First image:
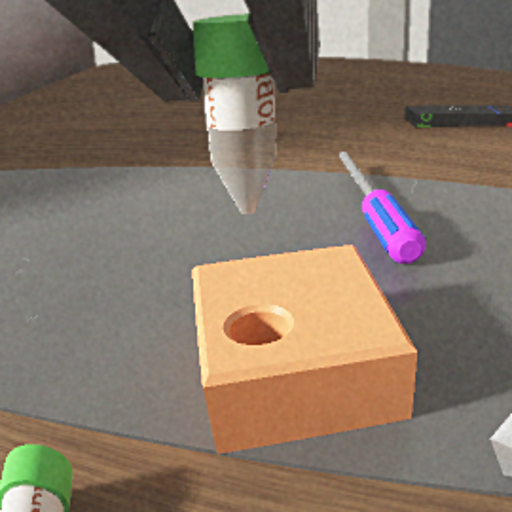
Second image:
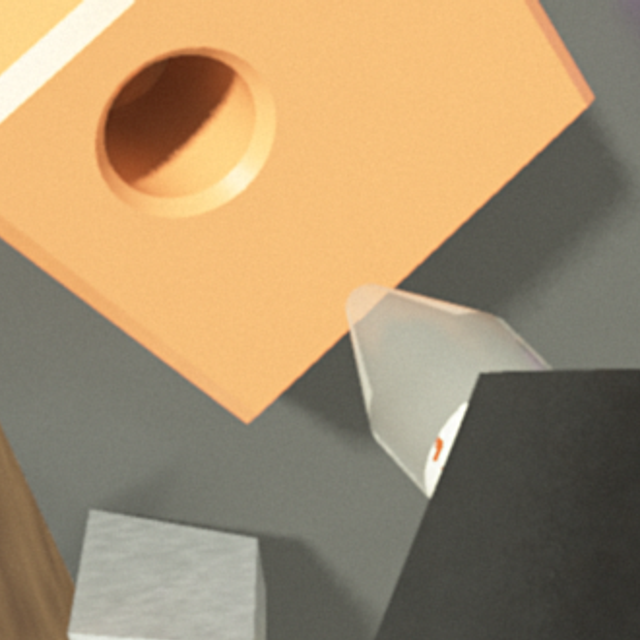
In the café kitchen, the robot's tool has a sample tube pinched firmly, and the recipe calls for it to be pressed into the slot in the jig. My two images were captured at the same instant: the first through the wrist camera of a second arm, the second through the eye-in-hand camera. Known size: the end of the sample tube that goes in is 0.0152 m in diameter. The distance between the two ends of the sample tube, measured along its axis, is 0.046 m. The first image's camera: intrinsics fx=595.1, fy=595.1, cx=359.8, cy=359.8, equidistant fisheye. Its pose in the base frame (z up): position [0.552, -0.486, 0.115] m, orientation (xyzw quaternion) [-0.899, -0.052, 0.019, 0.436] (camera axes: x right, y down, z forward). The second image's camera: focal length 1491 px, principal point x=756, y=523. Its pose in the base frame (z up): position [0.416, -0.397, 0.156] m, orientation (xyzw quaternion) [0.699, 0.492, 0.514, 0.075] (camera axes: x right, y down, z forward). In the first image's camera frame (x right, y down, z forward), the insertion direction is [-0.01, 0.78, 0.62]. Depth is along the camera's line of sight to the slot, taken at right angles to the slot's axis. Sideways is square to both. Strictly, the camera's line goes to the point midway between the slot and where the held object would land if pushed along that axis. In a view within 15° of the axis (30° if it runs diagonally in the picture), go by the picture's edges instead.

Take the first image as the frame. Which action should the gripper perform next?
Move the sample tube 1 mm towards the camera. Then guide it straight in.
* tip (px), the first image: x=248, y=211
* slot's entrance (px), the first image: x=258, y=323
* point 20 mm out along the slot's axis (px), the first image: x=251, y=257
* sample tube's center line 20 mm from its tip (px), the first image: x=242, y=131
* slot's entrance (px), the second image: x=188, y=135
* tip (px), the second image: x=364, y=301
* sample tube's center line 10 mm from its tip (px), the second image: x=423, y=362
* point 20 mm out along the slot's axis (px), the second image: x=287, y=238
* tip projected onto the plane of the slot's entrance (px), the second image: x=198, y=129
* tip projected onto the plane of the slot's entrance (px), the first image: x=258, y=321

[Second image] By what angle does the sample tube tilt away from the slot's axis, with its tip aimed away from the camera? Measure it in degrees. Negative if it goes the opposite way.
0.0
